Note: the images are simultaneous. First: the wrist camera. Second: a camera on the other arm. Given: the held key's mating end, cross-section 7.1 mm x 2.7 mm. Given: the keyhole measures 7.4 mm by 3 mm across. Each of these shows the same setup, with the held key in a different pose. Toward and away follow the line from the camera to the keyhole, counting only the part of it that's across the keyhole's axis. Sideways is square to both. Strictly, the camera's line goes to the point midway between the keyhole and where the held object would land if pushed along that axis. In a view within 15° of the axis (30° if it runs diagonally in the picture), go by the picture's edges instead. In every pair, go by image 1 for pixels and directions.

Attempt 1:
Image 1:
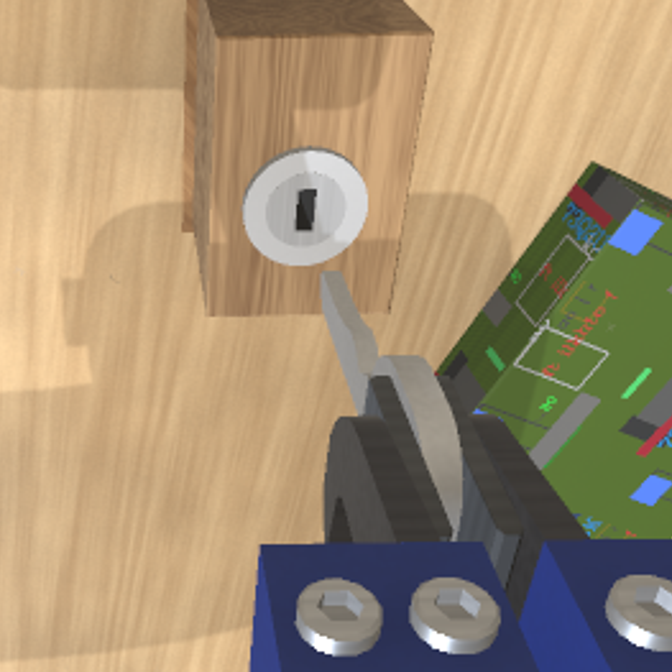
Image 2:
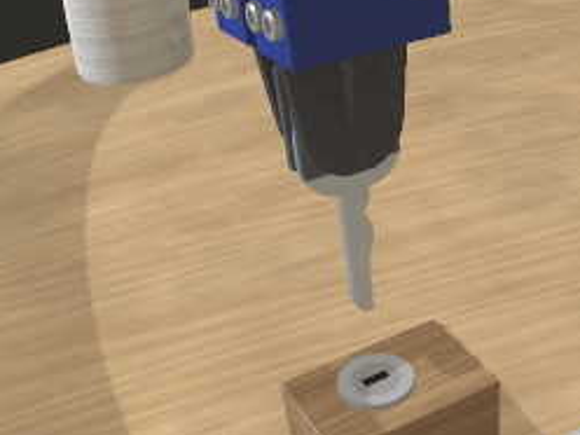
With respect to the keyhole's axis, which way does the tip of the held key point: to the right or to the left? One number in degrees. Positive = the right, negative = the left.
0

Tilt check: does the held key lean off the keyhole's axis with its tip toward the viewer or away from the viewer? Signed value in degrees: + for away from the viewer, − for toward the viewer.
0

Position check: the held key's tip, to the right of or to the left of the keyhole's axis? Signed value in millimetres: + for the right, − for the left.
0.0

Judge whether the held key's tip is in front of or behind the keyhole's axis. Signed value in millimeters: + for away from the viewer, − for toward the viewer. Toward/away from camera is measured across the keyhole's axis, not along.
0.0

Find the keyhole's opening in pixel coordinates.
(305, 210)

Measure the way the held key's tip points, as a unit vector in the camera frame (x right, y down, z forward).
[0.00, -0.57, 0.82]

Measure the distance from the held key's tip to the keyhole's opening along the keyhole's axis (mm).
22.8

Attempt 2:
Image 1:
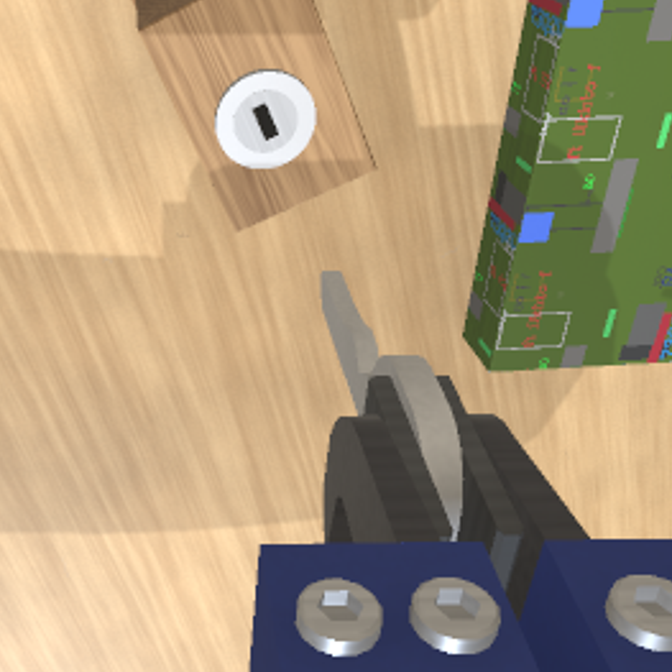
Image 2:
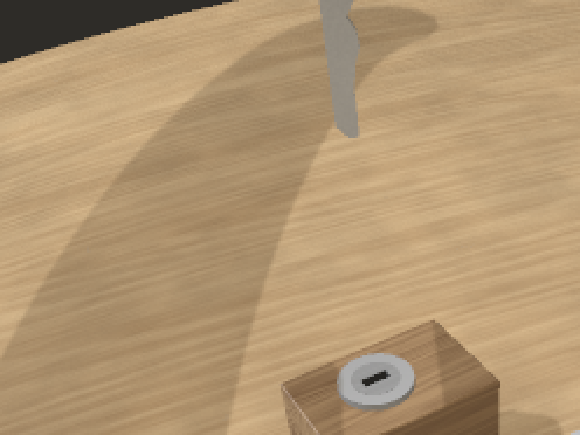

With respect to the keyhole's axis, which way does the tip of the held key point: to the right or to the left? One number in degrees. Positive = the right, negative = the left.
0

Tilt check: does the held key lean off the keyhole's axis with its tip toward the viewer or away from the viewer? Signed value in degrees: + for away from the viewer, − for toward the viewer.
0

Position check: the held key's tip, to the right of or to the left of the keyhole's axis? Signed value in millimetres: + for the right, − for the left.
1.3

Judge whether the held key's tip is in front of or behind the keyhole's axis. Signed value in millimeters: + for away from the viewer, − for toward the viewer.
-1.1

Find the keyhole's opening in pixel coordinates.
(265, 121)

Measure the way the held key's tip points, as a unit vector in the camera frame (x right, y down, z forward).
[0.00, -0.57, 0.82]

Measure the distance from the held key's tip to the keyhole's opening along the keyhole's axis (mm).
68.8

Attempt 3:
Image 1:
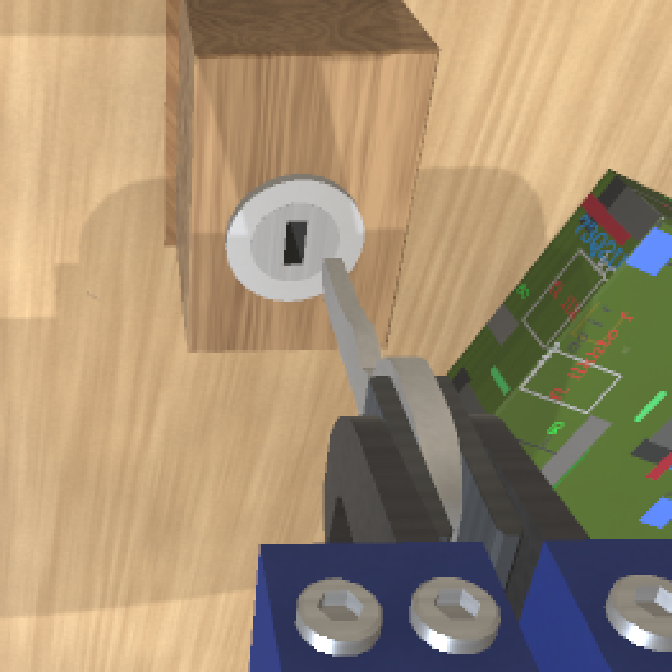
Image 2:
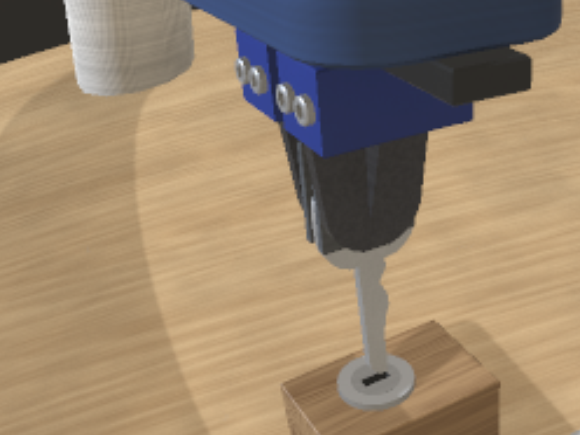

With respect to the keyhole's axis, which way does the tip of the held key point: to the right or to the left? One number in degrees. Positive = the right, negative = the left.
0

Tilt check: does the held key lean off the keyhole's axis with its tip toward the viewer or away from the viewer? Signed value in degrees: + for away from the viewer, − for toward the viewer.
0

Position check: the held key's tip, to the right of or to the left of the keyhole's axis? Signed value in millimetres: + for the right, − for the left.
4.0

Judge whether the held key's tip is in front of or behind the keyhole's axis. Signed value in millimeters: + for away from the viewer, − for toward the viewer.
1.7

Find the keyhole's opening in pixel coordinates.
(295, 243)

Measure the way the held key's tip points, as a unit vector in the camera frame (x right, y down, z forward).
[0.00, -0.61, 0.79]

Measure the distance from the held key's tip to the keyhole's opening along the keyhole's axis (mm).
6.2

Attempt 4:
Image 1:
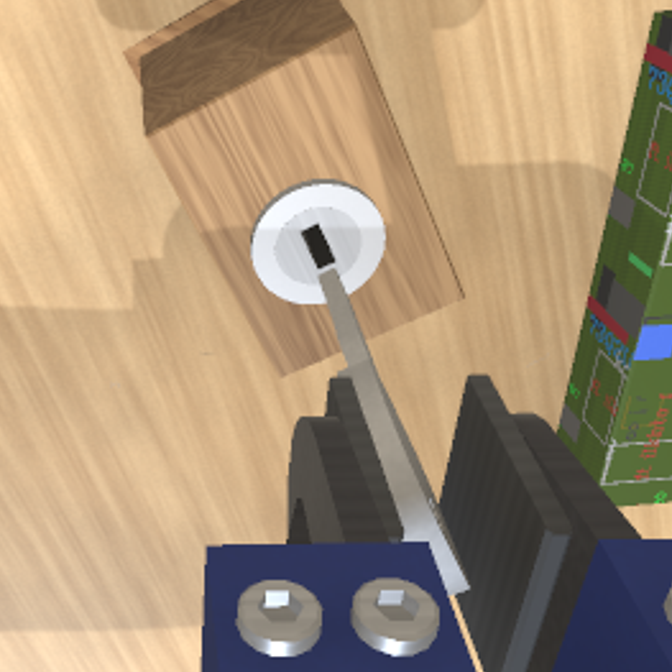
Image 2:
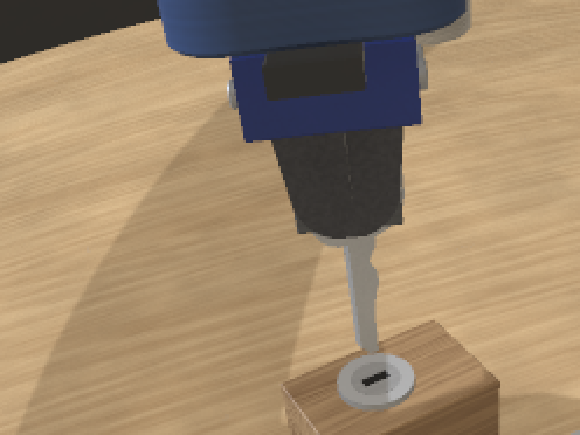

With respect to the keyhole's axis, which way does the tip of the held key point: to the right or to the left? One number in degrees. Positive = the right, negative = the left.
0

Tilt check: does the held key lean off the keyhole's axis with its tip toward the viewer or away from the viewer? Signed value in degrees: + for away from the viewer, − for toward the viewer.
0

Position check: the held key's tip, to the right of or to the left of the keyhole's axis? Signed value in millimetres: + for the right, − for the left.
-0.1

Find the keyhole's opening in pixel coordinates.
(318, 246)

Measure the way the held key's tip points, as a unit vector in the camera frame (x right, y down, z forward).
[0.00, -0.57, 0.82]

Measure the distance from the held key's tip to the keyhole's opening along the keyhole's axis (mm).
9.7
